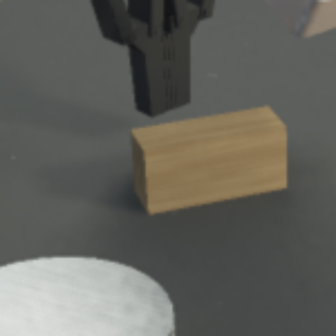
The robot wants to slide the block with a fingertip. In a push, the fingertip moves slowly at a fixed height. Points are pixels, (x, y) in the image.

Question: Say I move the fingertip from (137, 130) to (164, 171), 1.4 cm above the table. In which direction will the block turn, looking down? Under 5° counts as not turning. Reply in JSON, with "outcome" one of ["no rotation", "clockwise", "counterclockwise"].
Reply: {"outcome": "counterclockwise"}
